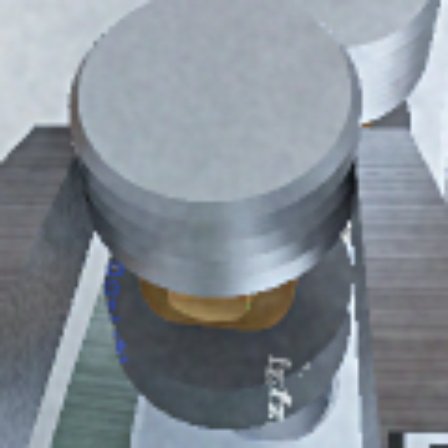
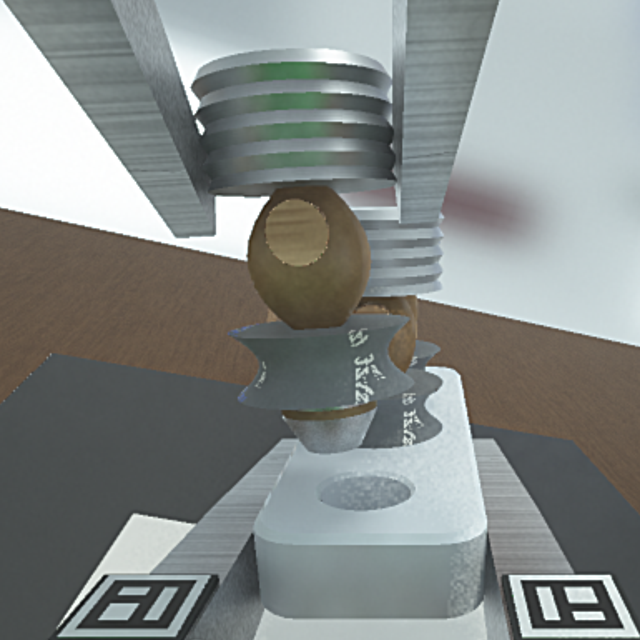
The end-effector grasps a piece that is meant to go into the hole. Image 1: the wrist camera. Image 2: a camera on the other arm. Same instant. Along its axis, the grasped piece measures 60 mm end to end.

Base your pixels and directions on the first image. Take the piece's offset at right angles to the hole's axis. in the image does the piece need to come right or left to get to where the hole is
right

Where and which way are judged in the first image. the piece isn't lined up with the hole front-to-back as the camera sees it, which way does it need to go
back, away from the camera

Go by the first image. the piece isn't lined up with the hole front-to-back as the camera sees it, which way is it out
forward, toward the camera

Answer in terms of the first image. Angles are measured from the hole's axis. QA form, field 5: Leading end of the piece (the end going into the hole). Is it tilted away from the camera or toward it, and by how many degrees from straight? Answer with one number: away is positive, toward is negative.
-3°

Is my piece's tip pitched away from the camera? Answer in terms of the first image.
No.

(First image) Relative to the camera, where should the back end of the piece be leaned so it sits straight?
Toward the camera

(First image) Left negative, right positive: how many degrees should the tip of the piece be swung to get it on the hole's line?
-3°

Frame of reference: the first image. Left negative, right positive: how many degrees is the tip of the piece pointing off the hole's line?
3°
